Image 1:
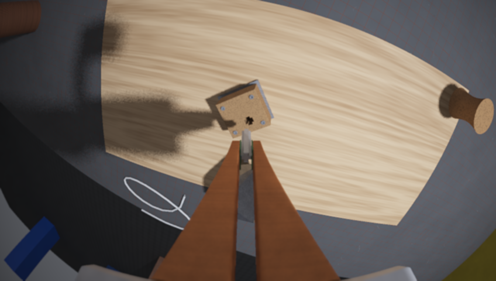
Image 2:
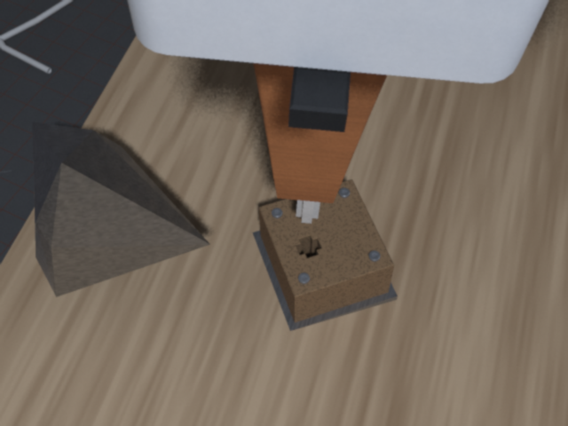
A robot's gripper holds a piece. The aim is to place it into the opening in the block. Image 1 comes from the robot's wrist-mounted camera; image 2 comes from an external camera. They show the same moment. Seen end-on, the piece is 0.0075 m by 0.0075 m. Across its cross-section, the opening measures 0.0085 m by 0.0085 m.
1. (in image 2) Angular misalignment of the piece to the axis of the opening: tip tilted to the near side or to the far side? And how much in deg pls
7 deg to the far side
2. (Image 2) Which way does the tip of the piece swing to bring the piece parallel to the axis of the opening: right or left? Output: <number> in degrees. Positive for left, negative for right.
-2
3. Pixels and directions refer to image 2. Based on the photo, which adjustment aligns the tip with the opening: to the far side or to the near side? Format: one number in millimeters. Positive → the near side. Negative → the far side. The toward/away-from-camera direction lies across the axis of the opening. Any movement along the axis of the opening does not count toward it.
-0.3
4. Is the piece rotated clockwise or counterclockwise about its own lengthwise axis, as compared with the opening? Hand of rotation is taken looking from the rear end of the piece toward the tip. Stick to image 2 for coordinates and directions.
Clockwise
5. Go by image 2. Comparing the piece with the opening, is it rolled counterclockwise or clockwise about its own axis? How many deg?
25 deg clockwise
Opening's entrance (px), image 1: (248,120)
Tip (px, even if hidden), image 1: (246,132)
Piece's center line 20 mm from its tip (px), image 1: (246,143)
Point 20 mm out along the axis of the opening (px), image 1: (246,130)
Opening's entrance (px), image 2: (308,246)
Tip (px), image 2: (307,213)
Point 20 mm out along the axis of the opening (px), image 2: (309,217)
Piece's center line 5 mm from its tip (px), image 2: (308,207)
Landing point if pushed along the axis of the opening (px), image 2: (306,247)
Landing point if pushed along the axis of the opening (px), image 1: (249,121)
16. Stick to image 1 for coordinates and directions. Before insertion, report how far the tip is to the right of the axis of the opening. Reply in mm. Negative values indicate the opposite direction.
0.5
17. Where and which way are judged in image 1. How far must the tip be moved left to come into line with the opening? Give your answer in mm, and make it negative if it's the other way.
0.5
